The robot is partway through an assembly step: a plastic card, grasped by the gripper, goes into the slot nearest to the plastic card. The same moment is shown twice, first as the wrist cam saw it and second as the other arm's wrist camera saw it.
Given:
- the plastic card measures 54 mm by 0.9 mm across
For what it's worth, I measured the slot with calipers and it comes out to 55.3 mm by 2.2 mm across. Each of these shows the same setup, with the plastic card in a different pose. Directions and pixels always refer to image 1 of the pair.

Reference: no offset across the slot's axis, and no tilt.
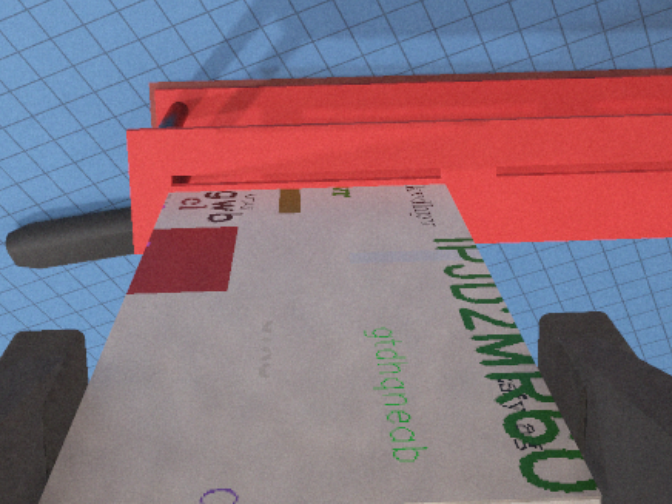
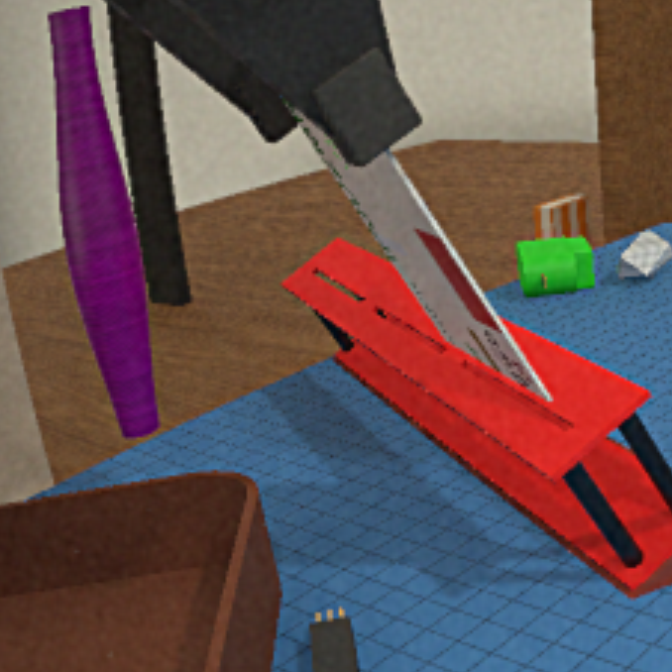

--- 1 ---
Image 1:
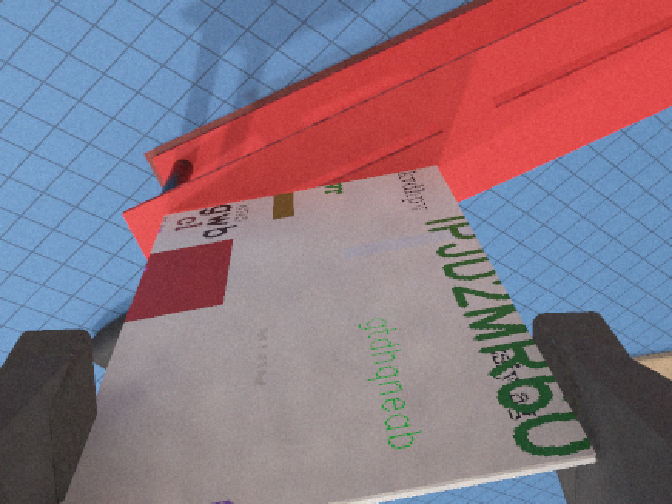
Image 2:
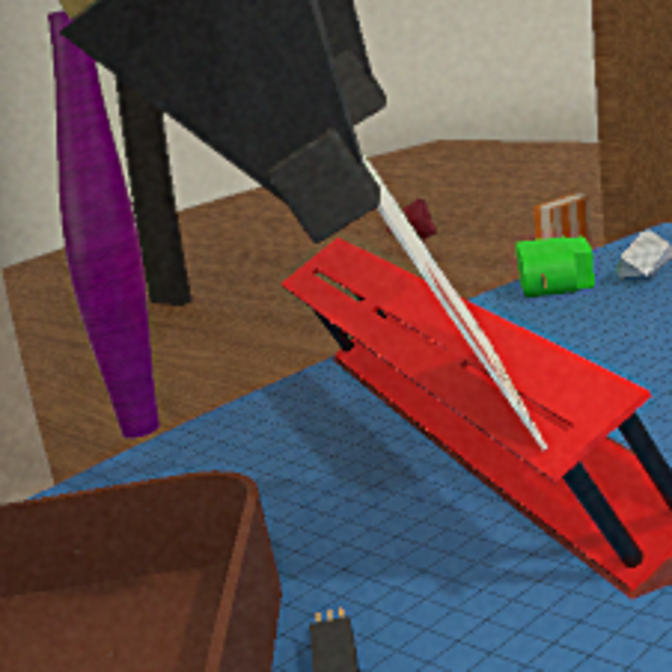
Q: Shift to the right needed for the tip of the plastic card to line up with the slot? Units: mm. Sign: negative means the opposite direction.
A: 2.3
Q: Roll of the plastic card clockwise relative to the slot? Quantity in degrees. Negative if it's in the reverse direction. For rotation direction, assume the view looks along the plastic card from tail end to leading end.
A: 15
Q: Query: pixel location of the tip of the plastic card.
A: [301, 192]
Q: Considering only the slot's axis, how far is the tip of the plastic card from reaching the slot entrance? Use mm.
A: 0.4 mm

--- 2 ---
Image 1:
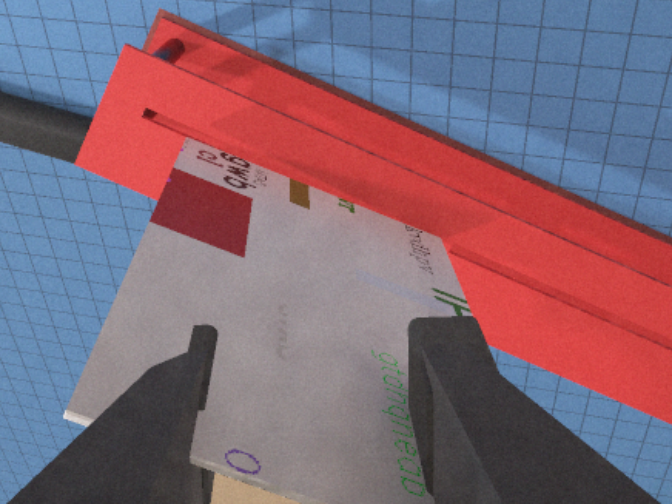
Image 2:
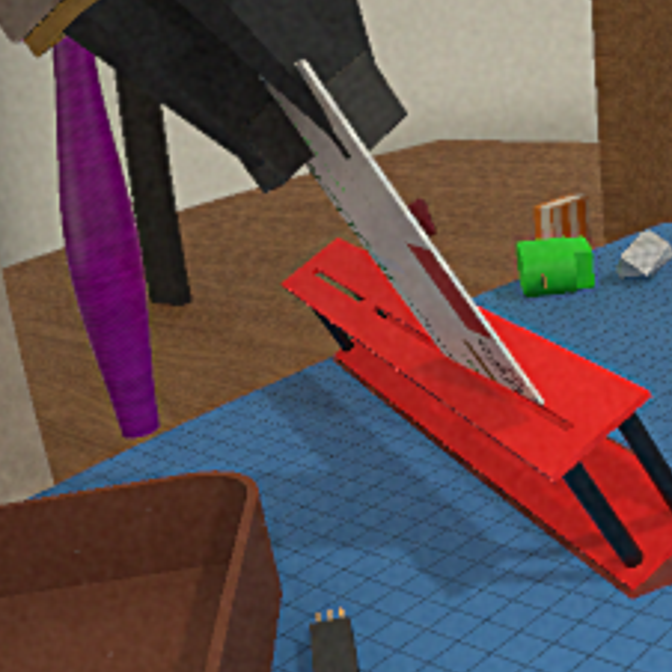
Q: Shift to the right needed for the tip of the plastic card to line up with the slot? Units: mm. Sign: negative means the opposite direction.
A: -8.7
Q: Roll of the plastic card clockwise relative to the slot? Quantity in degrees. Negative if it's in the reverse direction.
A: -1
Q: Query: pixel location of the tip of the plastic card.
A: [314, 189]
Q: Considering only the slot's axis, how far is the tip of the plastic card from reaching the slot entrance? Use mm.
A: 1.4 mm

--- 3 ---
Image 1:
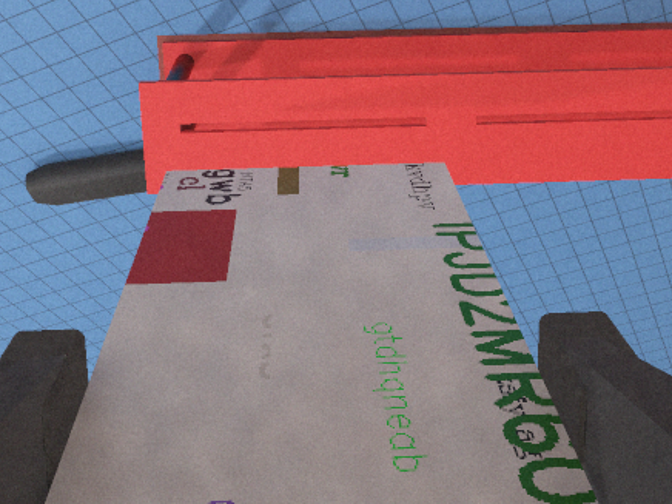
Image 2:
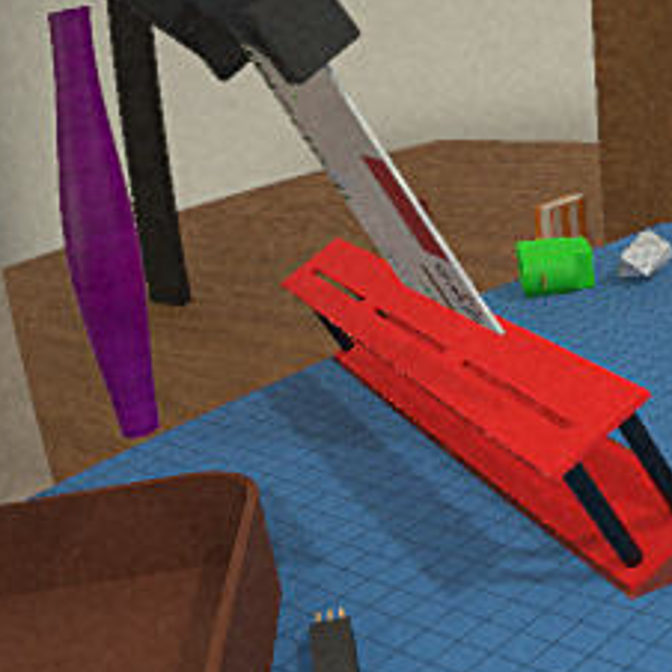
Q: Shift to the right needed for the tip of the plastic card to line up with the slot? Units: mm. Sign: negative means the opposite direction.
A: -0.2
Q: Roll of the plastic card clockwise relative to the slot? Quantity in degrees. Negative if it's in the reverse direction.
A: 0
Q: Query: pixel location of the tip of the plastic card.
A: [306, 168]
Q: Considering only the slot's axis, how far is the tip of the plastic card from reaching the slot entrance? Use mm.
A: 25.6 mm
